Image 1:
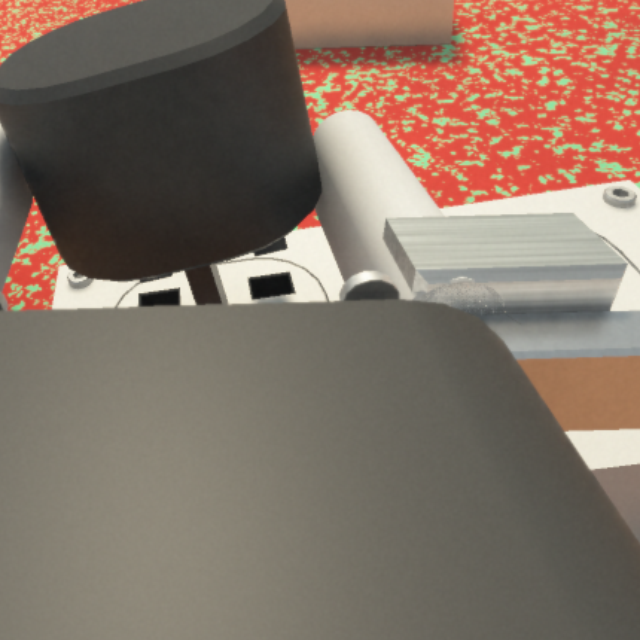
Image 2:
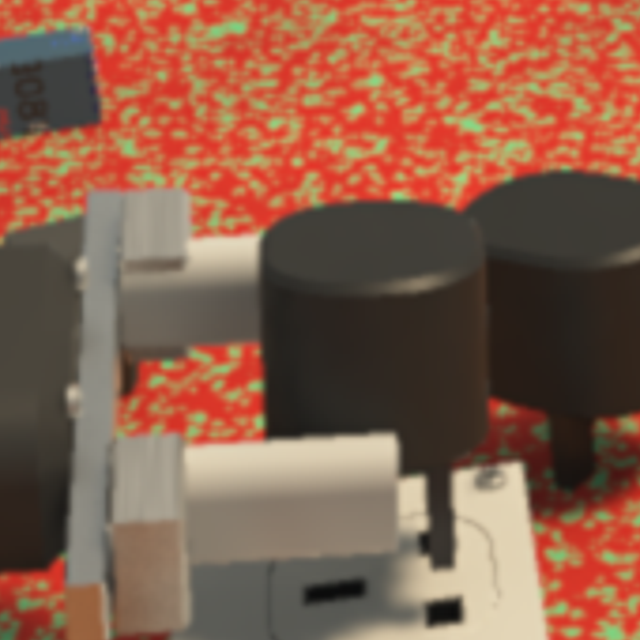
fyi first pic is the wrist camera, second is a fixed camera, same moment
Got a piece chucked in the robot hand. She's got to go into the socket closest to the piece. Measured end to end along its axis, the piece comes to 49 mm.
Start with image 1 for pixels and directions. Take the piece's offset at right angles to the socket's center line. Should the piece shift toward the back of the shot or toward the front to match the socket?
Toward the front

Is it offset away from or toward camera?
Away

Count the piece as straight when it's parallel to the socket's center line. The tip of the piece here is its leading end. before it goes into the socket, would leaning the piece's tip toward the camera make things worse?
yes

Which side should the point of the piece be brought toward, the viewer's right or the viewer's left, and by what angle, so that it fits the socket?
The viewer's left, 6°

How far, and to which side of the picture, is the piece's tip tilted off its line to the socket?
6° to the right

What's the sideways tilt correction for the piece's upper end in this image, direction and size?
Right, 6°

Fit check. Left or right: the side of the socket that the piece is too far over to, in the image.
Right

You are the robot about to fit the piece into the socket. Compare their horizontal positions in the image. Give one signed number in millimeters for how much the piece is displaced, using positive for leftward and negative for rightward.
-0.7 mm

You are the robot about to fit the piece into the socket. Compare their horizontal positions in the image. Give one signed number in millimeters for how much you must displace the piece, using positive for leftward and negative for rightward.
+0.7 mm
